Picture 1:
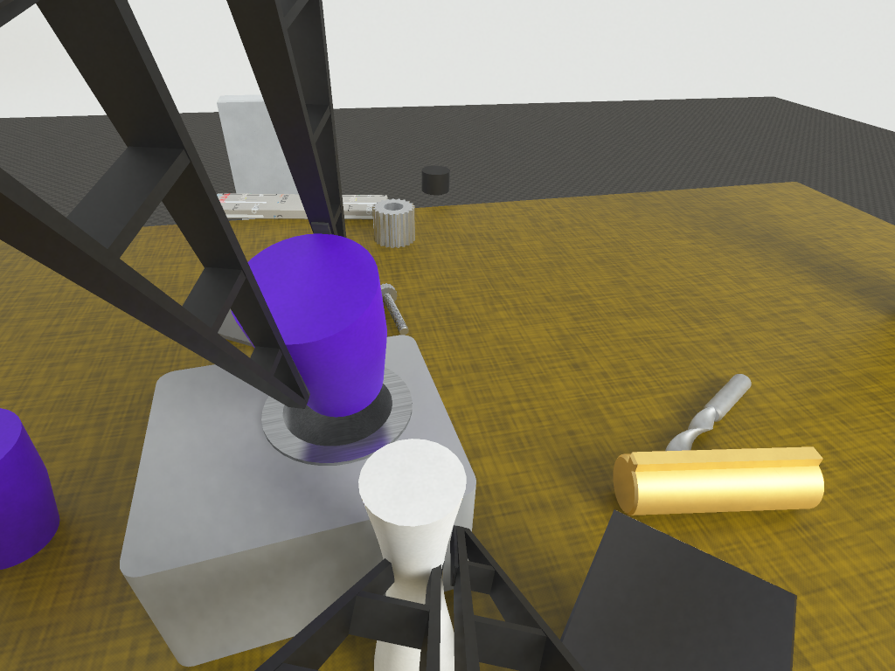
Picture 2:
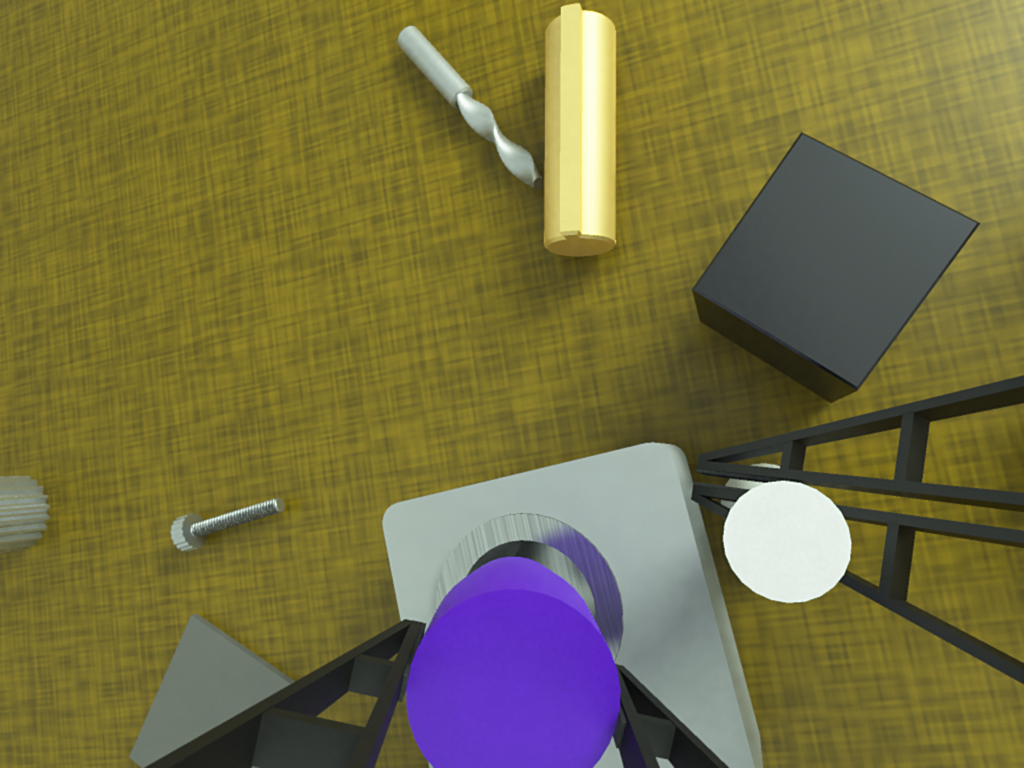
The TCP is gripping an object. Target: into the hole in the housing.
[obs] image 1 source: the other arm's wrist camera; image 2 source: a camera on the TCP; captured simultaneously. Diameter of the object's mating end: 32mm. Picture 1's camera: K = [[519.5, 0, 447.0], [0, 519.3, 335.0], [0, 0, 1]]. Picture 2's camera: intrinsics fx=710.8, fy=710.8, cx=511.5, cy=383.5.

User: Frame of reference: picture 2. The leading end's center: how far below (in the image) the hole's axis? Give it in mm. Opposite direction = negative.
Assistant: -2.1
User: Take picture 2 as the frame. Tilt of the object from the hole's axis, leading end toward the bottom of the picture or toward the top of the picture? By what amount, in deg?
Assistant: up, 5°
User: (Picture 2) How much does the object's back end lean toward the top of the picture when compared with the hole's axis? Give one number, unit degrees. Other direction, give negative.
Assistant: -5
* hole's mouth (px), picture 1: (338, 405)
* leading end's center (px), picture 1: (342, 380)
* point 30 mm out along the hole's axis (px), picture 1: (327, 324)
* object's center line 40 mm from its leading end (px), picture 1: (306, 288)
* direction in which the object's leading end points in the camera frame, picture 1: [0.05, 0.60, 0.80]
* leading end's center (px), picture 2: (512, 612)
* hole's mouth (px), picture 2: (525, 612)
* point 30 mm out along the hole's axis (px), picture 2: (481, 646)
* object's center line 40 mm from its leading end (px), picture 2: (513, 692)
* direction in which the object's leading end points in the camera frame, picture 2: [0.00, 0.00, 1.00]
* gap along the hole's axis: 10.1 mm
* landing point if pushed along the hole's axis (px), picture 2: (525, 602)
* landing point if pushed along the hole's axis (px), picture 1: (345, 405)
